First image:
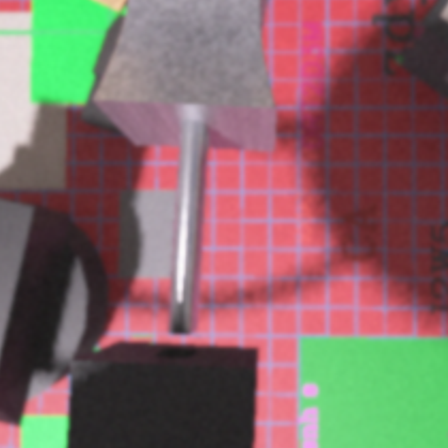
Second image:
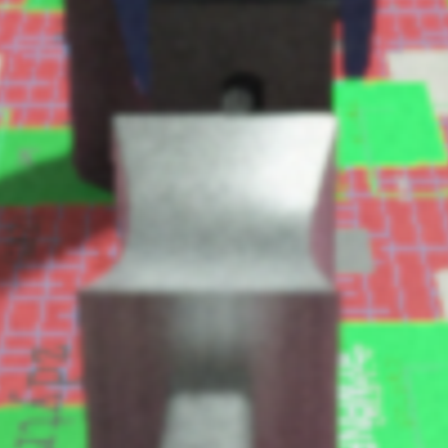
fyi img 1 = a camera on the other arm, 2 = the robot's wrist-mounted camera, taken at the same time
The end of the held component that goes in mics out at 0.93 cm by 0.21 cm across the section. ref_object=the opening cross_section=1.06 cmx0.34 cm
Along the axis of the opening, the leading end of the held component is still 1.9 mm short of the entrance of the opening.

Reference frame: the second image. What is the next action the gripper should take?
It's lined up and straight, so push it straight in.
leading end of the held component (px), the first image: (183, 331)
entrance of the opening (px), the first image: (178, 352)
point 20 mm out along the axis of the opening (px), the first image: (188, 137)
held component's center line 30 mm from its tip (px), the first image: (202, 14)
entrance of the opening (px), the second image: (243, 130)
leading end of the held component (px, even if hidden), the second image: (238, 140)
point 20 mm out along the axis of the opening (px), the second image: (237, 259)
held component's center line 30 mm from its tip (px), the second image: (221, 352)
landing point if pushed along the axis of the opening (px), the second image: (239, 129)
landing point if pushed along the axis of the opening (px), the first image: (182, 352)

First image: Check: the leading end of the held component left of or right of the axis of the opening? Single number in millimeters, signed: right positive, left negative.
0

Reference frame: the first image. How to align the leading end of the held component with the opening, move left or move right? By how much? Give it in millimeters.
0 mm
